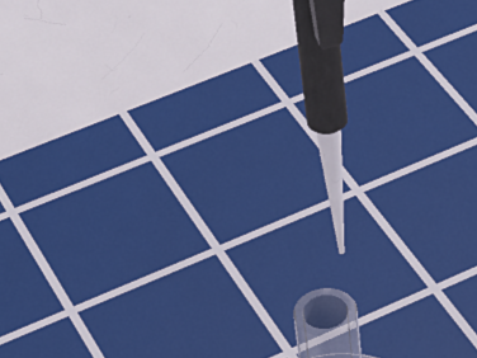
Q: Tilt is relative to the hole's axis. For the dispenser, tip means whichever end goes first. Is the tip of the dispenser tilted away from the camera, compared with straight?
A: No

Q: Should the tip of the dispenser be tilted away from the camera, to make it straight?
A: Yes

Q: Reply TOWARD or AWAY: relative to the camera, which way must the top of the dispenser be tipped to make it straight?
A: TOWARD

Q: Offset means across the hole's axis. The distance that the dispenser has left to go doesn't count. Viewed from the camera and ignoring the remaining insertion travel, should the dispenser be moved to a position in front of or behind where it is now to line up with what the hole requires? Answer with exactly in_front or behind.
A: in_front

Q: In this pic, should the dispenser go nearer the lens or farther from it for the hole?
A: Nearer

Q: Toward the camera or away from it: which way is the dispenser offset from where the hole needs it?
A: Away

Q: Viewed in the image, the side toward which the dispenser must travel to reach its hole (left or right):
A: Left

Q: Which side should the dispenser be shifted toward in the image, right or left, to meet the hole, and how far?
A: Left, 5.1 mm
